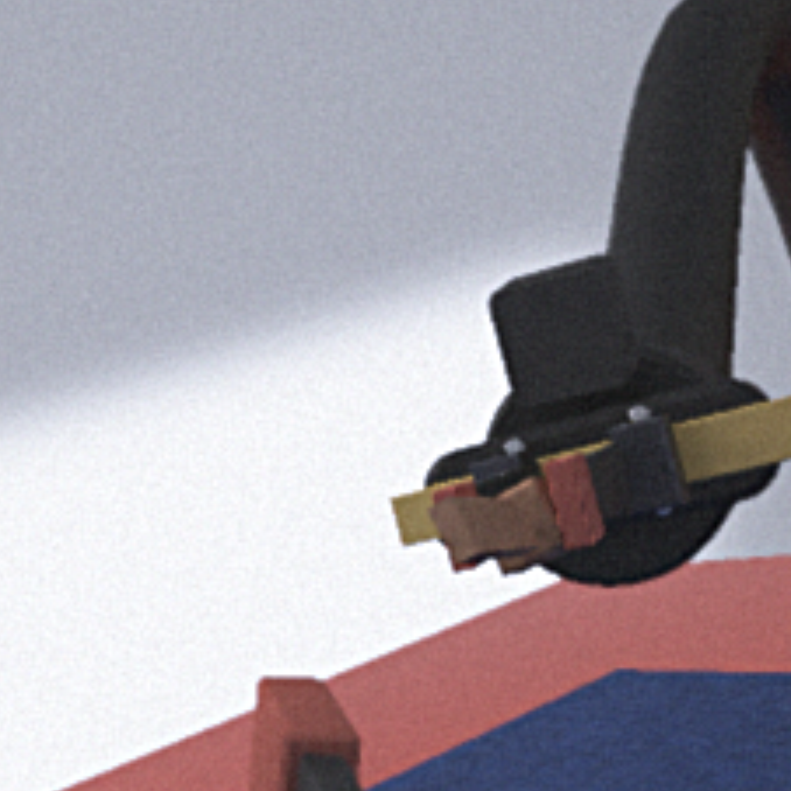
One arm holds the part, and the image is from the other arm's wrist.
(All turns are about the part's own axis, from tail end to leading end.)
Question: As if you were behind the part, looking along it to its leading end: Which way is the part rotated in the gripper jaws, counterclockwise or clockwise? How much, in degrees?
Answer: 15 deg clockwise

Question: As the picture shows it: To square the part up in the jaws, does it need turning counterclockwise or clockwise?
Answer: Clockwise

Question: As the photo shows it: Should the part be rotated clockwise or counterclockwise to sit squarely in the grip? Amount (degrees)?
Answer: 15 deg clockwise
